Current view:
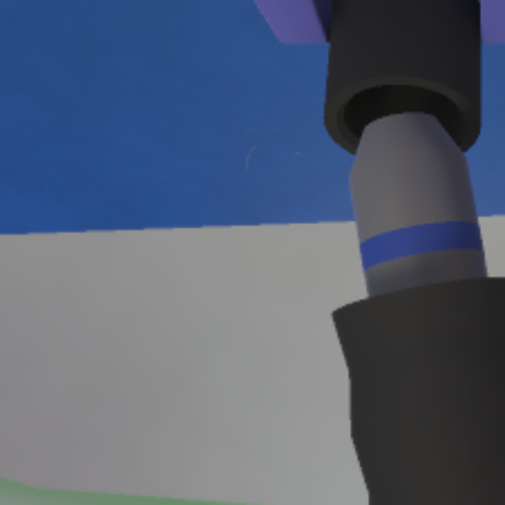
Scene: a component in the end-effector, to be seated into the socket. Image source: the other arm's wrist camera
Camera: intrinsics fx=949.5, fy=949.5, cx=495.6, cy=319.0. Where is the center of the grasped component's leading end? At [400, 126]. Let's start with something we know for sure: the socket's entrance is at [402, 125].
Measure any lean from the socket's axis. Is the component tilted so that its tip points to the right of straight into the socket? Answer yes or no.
no
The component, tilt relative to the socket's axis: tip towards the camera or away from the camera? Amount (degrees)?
towards, 15.9 deg
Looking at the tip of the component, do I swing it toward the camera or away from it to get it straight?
Away
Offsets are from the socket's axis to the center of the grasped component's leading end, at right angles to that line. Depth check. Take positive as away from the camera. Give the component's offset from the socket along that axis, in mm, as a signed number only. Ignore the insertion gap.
-4.7
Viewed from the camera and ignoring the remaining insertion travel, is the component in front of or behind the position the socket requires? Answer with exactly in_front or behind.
in_front
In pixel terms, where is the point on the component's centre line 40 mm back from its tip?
[455, 445]
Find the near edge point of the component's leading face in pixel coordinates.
[403, 113]
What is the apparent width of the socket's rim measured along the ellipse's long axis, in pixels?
119 px
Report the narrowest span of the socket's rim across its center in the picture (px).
68 px
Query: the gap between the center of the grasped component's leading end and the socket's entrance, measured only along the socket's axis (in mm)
3.4 mm
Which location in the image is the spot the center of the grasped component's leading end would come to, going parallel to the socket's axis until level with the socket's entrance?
[401, 103]
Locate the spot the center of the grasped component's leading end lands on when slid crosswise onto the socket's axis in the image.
[401, 147]
